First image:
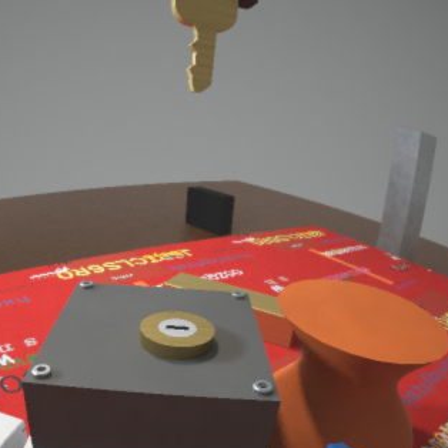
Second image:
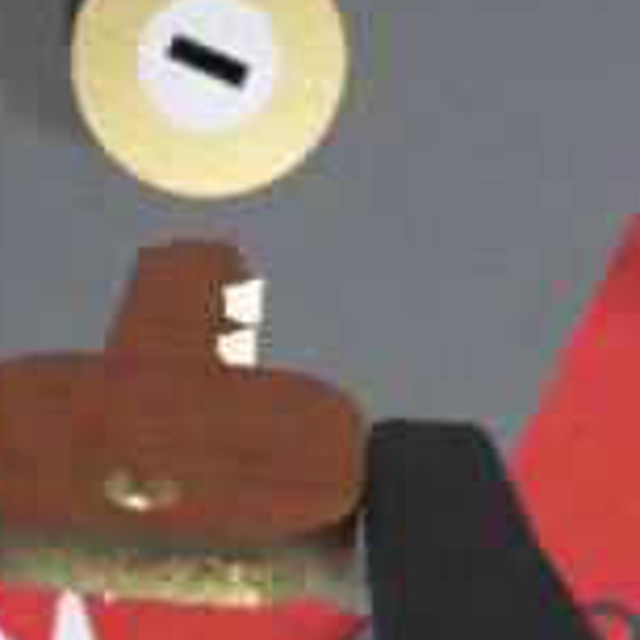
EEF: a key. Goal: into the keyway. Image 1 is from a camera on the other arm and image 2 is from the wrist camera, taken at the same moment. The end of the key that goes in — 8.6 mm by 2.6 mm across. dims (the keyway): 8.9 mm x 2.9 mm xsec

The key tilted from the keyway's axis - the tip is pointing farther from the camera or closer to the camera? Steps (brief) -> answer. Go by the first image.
If it were straight, the key would be seen about 94° from end-on
It's seen about 100° from end-on
Its rear end leans 100 - 94 = 6° farther from the camera, so its tip points closer to the camera
Answer: closer
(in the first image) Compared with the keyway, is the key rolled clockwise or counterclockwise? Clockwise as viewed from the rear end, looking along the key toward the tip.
counterclockwise
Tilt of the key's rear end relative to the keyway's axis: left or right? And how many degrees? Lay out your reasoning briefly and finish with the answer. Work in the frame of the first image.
Tip at (196, 91)
30 mm back along its center line: (205, 8)
If it were straight, that would be at (200, 4)
The difference has a component of 4.8 px right
At about 3.15 px/mm, that's 4.8 / 3.15 = 1.5 mm
Its rear end leans asin(1.5 / 30) = 3° that way, so its tip points left
Answer: right, 3°
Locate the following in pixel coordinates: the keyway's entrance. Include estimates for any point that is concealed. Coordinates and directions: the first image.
(177, 327)
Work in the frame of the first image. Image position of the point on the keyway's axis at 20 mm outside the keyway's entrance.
(181, 278)
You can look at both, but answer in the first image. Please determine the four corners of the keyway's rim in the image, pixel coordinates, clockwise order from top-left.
(166, 325), (189, 326), (189, 330), (165, 328)
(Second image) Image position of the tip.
(207, 258)
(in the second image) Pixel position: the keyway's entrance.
(208, 61)
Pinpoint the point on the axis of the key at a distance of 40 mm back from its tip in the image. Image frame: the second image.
(139, 525)
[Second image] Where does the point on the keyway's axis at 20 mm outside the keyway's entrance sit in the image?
(210, 95)
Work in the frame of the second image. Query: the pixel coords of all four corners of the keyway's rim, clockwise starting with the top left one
(174, 31), (253, 65), (241, 91), (163, 57)
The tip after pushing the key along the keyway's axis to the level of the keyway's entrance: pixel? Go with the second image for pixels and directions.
(201, 52)
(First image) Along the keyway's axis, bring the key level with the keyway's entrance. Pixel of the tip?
(180, 328)
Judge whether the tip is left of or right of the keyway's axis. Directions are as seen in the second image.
left
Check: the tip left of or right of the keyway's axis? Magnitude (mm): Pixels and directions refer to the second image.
left, 0.7 mm
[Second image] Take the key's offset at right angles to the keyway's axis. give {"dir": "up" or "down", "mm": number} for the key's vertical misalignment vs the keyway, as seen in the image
{"dir": "up", "mm": 0.9}
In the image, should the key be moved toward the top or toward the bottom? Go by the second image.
Bottom
